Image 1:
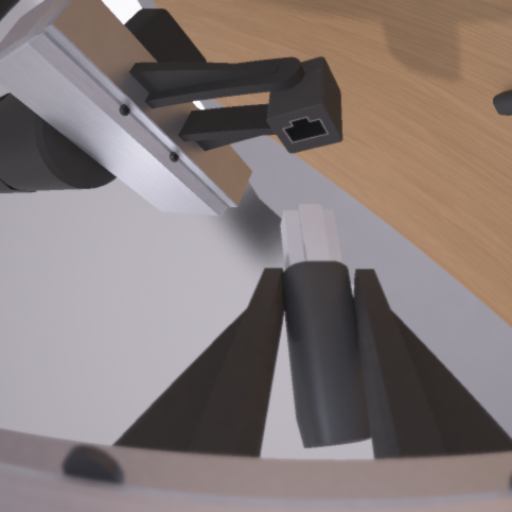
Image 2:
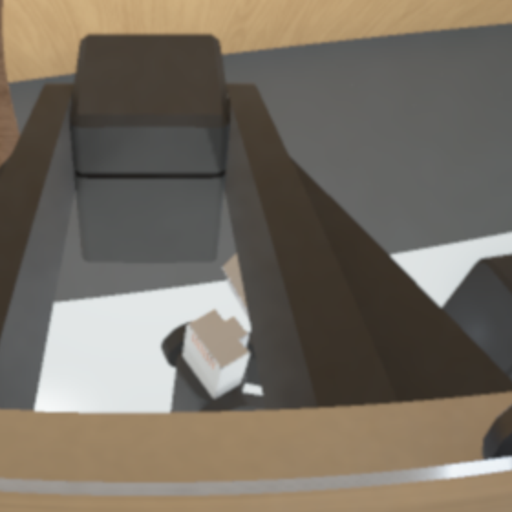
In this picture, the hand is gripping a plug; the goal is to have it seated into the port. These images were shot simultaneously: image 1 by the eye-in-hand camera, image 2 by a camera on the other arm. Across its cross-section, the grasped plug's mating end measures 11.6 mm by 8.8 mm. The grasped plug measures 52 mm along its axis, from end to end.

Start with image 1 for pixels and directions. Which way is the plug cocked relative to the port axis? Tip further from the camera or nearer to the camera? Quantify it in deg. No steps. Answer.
further, 2 degrees
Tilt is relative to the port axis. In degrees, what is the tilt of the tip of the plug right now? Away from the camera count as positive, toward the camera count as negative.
+2°
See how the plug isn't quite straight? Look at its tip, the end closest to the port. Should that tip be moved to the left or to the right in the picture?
Right
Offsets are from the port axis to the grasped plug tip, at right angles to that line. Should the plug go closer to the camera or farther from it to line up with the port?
Farther
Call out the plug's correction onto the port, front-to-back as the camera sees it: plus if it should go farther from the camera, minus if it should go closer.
+14.5 mm
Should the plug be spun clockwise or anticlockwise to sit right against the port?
anticlockwise
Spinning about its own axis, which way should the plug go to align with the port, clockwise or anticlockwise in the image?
It should go anticlockwise.
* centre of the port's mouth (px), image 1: (305, 131)
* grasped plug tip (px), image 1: (306, 216)
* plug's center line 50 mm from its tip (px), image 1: (335, 433)
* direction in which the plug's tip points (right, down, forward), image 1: [-0.12, -0.92, 0.37]
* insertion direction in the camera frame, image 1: [0.02, -0.94, 0.34]
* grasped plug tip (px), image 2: (218, 338)
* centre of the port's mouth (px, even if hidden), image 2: (149, 213)
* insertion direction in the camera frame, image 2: [0.00, -0.76, -0.65]
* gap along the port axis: 41.1 mm
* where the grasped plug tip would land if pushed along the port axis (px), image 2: (236, 182)
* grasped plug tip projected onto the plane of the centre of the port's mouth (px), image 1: (309, 97)
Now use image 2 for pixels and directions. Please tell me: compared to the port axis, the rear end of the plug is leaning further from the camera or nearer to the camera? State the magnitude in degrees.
further, 8 degrees
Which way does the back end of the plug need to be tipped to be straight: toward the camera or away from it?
The back end needs to be tipped toward the camera.
